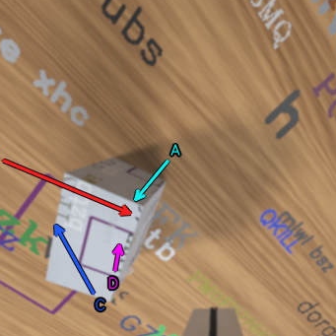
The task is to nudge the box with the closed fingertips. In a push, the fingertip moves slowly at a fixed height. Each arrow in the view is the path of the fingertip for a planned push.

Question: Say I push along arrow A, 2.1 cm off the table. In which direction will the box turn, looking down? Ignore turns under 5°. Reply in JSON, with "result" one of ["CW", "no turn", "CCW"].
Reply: {"result": "no turn"}
